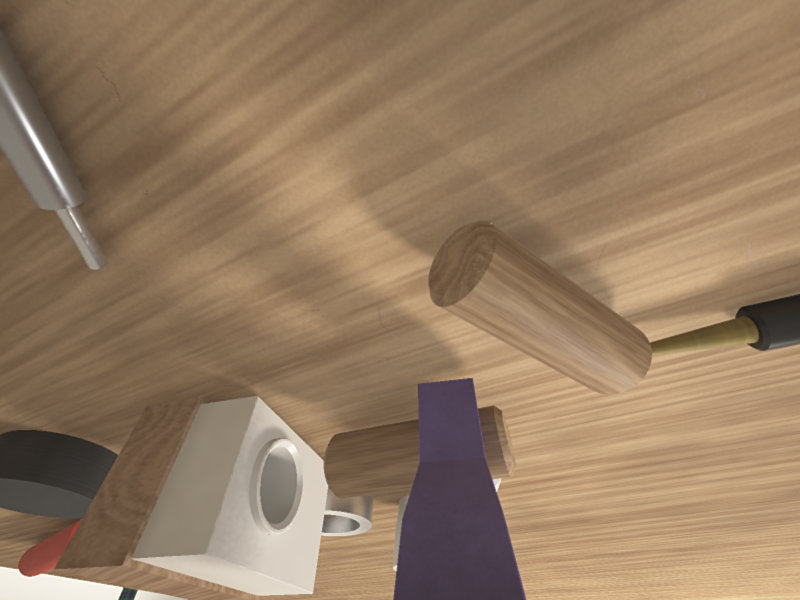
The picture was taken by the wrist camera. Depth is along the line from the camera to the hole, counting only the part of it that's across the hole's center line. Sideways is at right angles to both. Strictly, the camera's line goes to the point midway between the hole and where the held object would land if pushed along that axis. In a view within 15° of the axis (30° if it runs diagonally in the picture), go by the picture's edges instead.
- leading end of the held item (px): (336, 465)
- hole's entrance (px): (283, 483)
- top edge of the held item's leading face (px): (334, 440)
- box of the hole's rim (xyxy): [263, 445, 300, 523]
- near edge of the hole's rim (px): (263, 485)
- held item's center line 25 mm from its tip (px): (401, 455)
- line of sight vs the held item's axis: 61.3 degrees
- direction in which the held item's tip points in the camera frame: [-0.93, 0.25, 0.25]
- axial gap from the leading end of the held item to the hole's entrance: 22 mm
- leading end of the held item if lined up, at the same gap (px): (338, 477)
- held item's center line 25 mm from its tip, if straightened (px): (404, 458)
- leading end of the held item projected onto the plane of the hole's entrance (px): (281, 471)
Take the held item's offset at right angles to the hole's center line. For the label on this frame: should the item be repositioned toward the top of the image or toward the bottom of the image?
Bottom
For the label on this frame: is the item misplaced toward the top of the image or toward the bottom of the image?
Top
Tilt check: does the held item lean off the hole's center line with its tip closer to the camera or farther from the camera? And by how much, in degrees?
5.0 degrees farther
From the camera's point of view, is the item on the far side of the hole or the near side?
The near side
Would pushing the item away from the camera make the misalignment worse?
No
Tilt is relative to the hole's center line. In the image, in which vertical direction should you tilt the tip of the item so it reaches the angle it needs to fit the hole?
Up
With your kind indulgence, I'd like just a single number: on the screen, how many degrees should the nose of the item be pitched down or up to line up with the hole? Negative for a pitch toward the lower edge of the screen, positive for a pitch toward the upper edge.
+2.1°
